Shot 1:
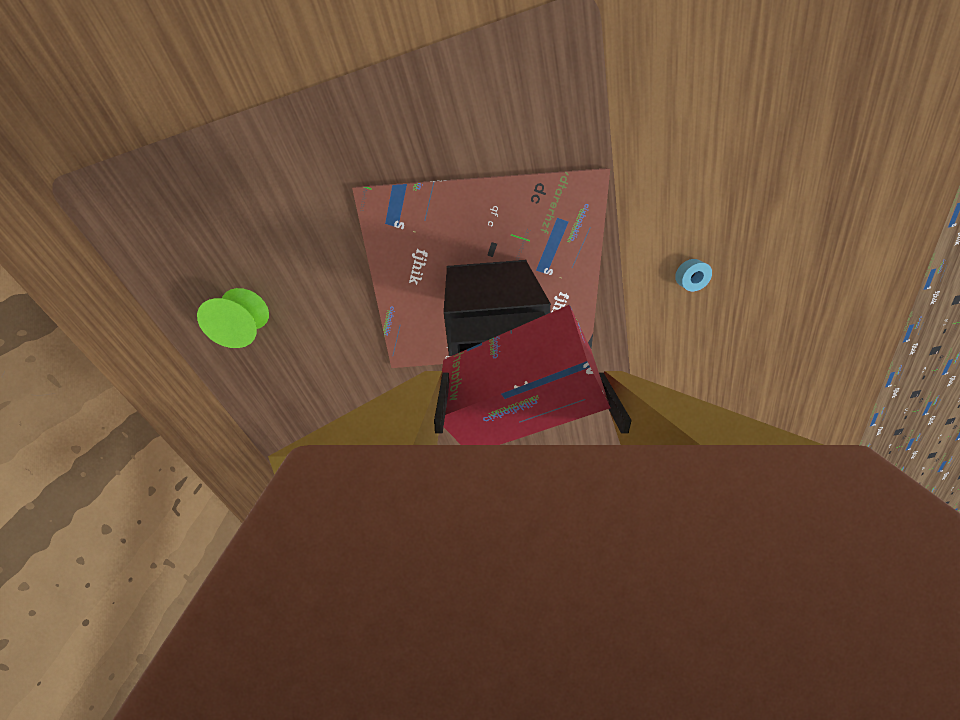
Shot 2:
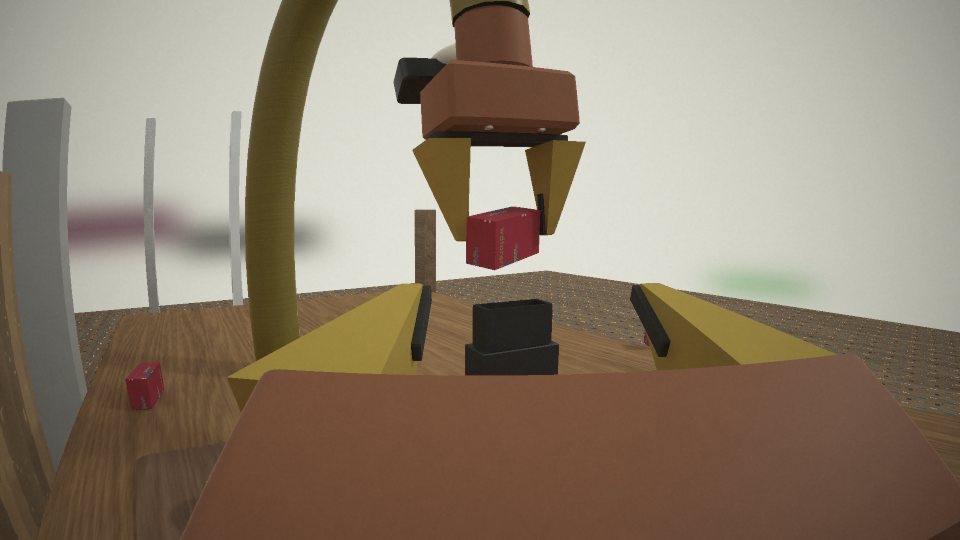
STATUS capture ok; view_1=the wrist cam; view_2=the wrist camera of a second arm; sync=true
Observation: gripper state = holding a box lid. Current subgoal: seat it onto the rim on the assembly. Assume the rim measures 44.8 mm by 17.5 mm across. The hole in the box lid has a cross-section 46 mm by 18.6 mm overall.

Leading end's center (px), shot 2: (504, 258)
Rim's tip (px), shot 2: (513, 304)
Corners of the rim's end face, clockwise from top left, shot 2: (472, 304), (536, 298), (552, 303), (486, 310)
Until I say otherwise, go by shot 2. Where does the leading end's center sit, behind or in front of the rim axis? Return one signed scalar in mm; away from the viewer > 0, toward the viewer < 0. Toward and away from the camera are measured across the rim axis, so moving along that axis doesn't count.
14.6
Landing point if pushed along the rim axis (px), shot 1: (507, 323)
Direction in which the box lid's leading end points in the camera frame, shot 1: [0.01, -0.65, 0.76]
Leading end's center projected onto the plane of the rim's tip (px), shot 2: (503, 299)
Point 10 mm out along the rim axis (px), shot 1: (506, 368)
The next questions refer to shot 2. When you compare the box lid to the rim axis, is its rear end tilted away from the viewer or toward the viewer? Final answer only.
Toward
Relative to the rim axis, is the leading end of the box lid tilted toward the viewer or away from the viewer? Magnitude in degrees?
Away, 10°
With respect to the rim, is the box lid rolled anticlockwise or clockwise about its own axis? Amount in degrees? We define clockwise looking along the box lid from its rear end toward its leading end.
Anticlockwise, 26°
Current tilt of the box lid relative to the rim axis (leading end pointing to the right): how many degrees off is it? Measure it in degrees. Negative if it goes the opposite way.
-1
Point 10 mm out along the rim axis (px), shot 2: (513, 287)
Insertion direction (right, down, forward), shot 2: [-0.01, 0.99, 0.12]
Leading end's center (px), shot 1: (515, 354)
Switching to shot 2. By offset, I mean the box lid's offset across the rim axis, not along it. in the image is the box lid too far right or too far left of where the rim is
too far left
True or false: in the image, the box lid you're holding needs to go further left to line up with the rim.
False
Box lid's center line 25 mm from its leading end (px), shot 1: (520, 405)
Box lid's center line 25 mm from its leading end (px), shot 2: (505, 218)
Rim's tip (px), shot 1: (503, 356)
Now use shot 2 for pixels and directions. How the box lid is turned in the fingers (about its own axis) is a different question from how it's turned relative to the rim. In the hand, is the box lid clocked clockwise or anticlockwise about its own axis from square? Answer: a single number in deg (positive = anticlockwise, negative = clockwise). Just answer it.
30
